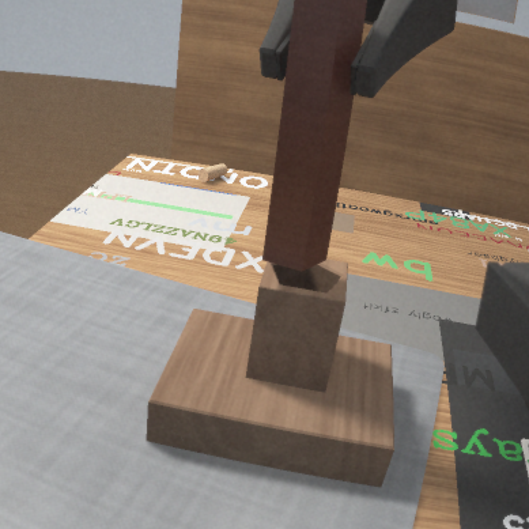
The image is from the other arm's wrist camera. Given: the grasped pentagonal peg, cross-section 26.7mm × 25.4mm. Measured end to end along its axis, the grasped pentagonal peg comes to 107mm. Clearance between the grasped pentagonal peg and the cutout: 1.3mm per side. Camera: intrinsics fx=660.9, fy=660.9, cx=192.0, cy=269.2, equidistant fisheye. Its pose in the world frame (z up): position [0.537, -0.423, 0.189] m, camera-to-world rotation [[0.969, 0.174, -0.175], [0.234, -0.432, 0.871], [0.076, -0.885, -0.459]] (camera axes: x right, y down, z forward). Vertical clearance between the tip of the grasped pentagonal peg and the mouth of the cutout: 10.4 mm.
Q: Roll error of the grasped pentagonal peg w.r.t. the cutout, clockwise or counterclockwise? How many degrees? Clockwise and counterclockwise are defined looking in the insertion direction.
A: clockwise, 14 deg

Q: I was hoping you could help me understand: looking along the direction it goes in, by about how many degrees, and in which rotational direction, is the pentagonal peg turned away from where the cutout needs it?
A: 14° clockwise

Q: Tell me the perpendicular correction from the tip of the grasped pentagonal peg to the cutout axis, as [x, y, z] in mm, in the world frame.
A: [6.9, 6.8, 0.0]

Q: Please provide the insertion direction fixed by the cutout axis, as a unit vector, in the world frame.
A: [0.00, 0.00, -1.00]

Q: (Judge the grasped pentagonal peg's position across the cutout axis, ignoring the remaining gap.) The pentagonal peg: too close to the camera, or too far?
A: Too close

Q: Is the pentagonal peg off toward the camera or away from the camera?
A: toward the camera

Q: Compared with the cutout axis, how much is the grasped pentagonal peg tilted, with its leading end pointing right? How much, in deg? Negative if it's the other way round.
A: 0

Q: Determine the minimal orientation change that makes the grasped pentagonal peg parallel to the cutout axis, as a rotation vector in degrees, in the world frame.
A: [0, 0, 0]
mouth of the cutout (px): (306,273)
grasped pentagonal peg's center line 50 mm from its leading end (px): (309,133)
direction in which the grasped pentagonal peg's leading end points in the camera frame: [-0.08, 0.89, 0.46]
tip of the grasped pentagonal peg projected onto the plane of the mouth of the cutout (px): (288,278)
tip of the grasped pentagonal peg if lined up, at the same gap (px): (310,251)
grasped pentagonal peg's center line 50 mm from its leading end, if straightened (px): (309,133)
